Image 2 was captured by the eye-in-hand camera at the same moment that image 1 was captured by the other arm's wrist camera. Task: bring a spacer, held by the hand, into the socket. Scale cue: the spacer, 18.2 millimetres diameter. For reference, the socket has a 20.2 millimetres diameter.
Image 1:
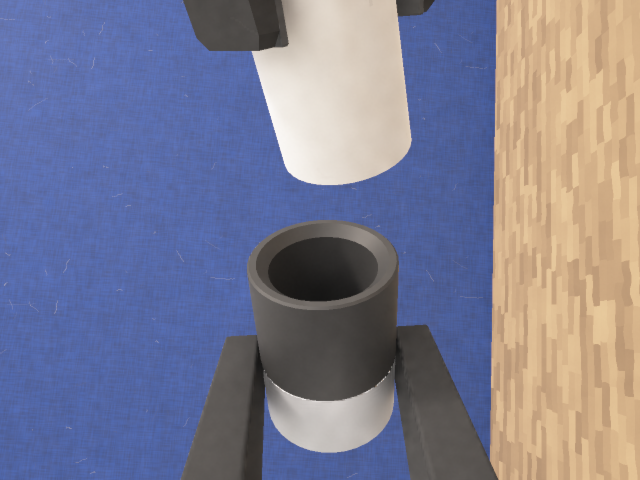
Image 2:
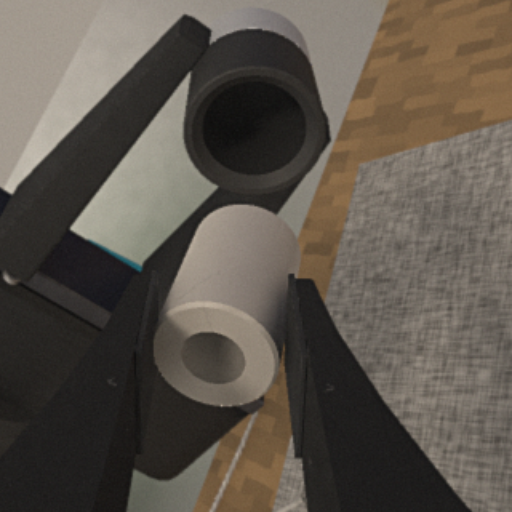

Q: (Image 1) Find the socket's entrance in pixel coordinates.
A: (322, 258)
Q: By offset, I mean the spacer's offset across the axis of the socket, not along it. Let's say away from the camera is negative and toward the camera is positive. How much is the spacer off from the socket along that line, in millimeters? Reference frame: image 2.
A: -9.5 mm
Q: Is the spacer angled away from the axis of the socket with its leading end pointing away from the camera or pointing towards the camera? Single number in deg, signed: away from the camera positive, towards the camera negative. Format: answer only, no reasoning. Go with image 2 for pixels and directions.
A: 1
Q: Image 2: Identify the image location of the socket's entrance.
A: (254, 134)
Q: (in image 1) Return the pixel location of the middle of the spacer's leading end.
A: (346, 147)
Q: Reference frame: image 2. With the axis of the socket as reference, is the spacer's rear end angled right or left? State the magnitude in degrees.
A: left, 11 degrees
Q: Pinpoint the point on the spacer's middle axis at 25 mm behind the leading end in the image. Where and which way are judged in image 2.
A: (214, 352)
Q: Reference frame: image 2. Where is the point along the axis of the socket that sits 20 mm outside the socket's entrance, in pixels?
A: (257, 186)
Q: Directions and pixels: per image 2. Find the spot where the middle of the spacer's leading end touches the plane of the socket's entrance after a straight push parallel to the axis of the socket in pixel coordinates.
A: (245, 177)
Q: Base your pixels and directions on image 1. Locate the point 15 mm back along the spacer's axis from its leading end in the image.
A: (325, 43)
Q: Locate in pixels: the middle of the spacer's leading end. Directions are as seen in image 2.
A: (246, 251)
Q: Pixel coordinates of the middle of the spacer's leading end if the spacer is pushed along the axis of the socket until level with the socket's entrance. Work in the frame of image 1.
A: (350, 286)
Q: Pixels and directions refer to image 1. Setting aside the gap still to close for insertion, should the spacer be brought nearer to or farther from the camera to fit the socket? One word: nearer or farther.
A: farther
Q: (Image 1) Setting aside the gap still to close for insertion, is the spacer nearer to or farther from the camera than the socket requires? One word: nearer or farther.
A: nearer
